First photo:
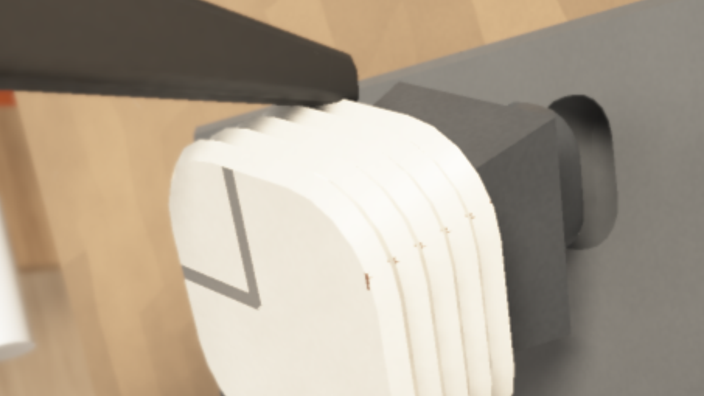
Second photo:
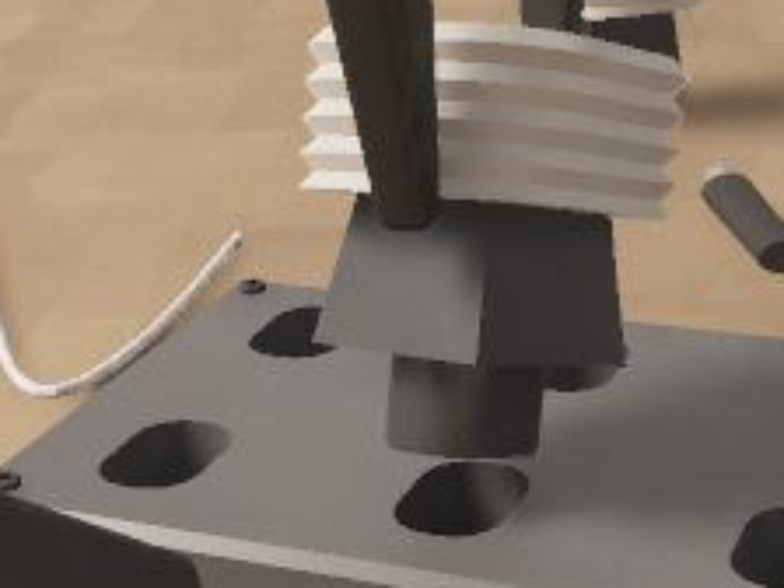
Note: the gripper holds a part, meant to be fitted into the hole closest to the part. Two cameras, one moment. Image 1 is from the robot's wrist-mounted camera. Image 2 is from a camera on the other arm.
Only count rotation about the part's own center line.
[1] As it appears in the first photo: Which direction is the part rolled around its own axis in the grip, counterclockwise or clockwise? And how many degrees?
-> clockwise, 19.6°
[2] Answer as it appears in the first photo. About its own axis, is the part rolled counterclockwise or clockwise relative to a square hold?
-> clockwise
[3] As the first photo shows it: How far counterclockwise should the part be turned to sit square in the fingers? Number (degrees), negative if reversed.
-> 19.6
